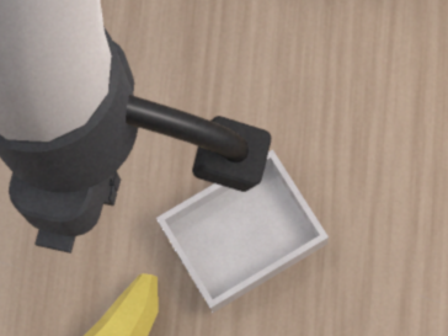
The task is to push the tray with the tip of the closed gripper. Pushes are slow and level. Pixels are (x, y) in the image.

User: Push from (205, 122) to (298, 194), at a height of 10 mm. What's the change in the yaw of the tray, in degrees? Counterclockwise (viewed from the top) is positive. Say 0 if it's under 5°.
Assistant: -37
